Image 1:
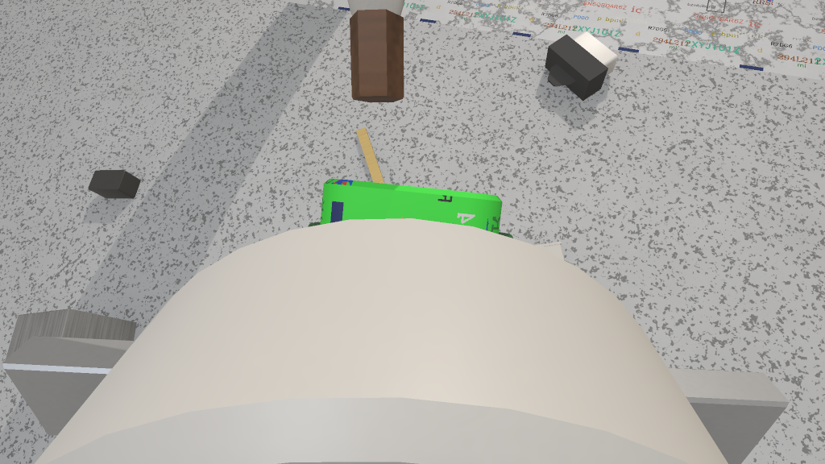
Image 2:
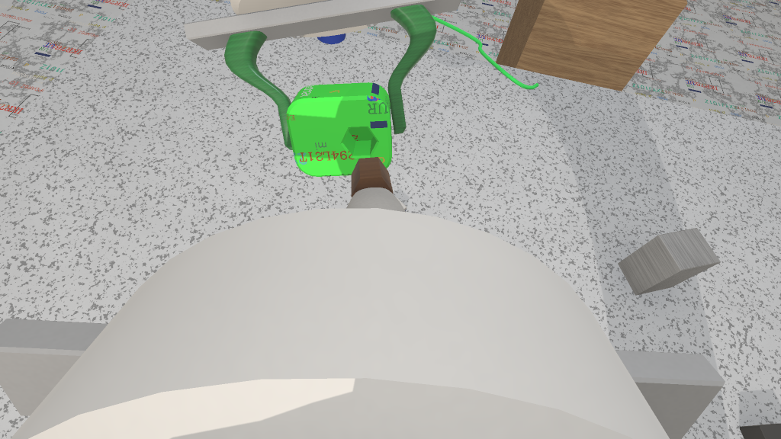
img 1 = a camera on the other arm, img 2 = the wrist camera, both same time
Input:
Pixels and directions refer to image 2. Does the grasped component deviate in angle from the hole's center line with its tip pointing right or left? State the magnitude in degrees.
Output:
left, 4°
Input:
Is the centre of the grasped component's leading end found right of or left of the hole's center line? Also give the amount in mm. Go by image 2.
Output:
right, 5 mm
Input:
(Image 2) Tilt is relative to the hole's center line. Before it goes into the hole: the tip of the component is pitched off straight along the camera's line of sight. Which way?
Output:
Away from the lens
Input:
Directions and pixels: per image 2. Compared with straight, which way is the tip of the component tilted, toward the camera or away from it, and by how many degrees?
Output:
Away from the camera, 7°
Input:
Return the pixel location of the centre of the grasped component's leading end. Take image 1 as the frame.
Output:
(377, 99)
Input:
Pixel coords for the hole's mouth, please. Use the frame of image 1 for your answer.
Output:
(386, 185)
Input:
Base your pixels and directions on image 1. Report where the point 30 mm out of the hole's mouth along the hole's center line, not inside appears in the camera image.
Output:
(399, 58)
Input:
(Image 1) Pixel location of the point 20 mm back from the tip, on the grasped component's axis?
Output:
(376, 10)
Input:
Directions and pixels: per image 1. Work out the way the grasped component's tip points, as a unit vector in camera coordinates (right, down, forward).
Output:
[0.00, 0.98, 0.17]
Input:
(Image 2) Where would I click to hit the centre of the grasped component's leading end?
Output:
(369, 172)
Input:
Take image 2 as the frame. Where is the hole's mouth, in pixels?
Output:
(359, 142)
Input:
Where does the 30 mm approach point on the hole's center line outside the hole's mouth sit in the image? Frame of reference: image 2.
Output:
(353, 180)
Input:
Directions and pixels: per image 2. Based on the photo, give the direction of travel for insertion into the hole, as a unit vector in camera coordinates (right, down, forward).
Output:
[-0.01, -0.57, 0.82]
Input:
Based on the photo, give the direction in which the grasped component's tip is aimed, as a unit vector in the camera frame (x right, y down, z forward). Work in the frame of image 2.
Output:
[-0.10, -0.48, 0.87]
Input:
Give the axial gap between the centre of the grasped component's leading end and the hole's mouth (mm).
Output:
21 mm
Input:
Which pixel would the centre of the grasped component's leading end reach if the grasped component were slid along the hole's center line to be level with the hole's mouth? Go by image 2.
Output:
(372, 147)
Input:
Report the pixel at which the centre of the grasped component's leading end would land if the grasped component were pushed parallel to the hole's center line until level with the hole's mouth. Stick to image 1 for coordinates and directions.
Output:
(369, 184)
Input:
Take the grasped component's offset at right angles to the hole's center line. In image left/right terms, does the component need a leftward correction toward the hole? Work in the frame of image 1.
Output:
No
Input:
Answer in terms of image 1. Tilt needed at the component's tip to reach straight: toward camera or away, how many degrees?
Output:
Toward, 5°
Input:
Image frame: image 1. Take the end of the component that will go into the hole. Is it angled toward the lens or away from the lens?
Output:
Away from the lens
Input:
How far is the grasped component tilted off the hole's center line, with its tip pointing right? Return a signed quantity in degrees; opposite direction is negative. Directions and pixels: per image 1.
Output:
6
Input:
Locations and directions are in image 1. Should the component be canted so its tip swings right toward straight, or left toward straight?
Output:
Left
